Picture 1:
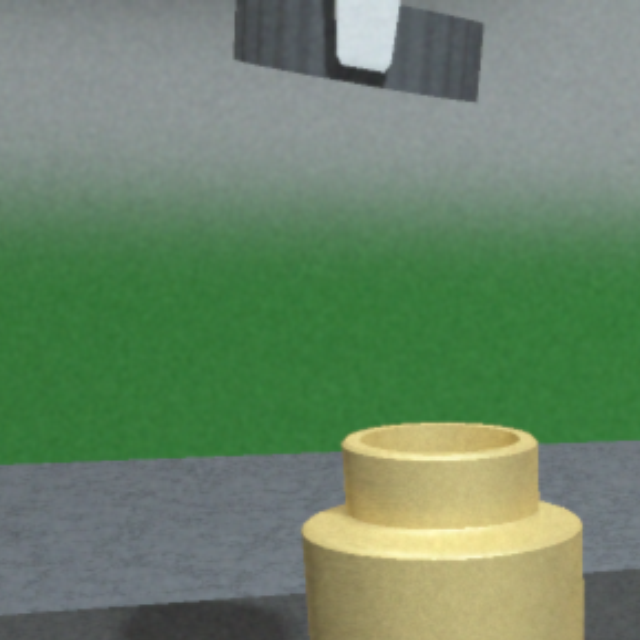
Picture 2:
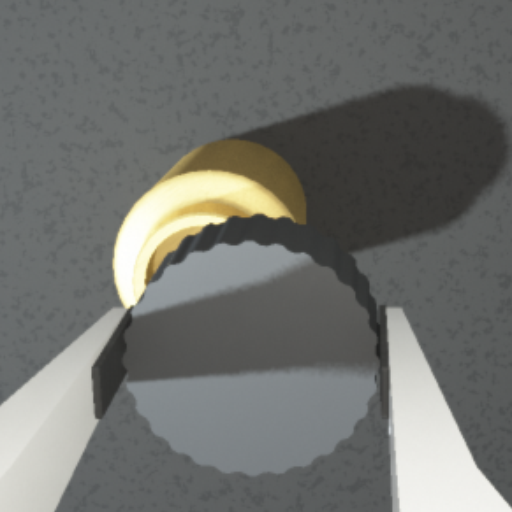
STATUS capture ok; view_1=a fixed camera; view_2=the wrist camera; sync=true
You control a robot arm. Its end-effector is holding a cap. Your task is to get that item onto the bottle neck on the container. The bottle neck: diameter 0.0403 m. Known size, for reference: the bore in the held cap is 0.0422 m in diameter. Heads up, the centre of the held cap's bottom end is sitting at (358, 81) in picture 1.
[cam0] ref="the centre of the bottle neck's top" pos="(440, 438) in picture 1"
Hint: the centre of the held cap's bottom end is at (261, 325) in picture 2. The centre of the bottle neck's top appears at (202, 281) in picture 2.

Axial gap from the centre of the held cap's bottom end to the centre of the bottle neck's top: 70.8 mm
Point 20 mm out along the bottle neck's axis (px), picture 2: (193, 303)
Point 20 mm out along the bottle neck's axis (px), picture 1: (436, 342)
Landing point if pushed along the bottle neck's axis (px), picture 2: (274, 242)
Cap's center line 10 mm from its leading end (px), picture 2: (254, 348)
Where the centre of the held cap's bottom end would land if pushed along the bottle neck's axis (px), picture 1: (378, 423)
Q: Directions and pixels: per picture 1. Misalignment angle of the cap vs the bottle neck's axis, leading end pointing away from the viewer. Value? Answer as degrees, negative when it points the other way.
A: 3
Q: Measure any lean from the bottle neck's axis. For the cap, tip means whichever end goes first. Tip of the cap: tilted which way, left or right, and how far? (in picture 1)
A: 7° to the left
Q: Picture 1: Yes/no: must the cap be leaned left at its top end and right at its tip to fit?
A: yes
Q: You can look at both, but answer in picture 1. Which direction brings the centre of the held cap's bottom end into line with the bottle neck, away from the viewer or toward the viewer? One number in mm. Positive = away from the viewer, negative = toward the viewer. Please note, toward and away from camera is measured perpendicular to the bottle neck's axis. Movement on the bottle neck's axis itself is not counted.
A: -19.5
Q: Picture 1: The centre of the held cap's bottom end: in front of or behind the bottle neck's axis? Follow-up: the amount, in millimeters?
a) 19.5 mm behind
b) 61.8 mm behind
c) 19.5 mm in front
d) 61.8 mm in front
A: a
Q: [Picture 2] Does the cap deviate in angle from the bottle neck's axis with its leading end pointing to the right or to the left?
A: Right
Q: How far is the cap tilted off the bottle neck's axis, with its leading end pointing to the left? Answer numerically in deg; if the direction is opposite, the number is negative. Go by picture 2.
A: -2
